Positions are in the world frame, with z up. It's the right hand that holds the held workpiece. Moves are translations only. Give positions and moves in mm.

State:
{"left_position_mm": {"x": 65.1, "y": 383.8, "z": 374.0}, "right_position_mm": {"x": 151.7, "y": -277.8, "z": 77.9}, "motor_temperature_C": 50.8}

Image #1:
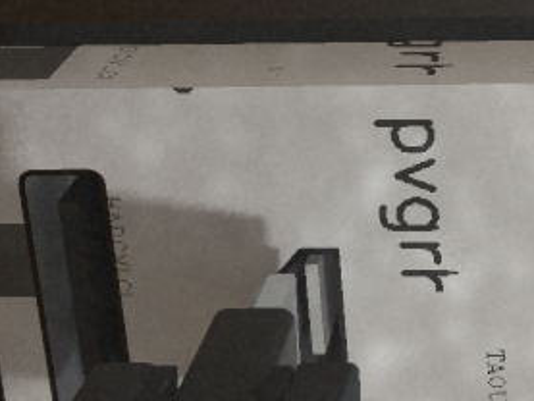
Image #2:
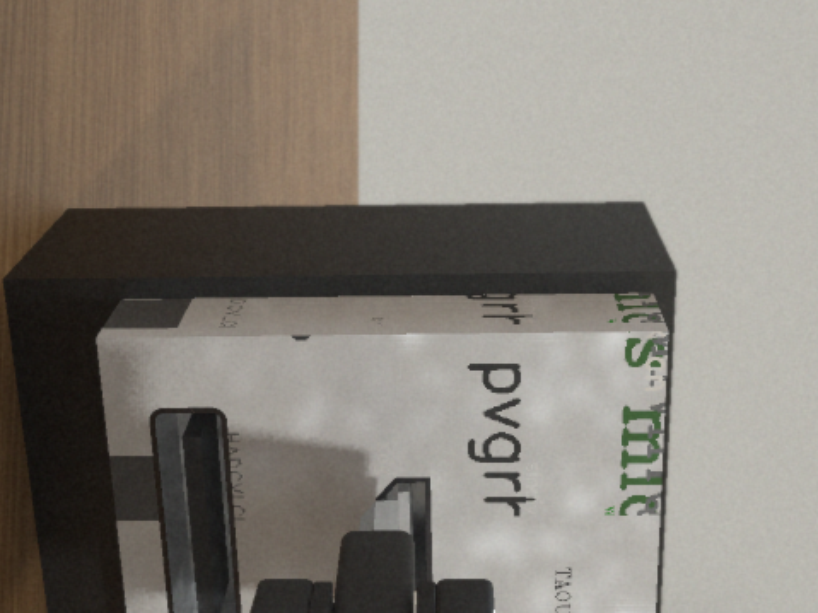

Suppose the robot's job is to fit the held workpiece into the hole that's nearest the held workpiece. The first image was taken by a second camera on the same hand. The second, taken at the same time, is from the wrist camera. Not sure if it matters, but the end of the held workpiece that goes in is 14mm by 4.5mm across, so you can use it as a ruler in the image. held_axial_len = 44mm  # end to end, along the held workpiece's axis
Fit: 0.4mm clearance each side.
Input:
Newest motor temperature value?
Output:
50.8 C

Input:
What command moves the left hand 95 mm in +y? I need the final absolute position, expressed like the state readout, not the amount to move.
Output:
{"x": 65.1, "y": 478.8, "z": 374.0}
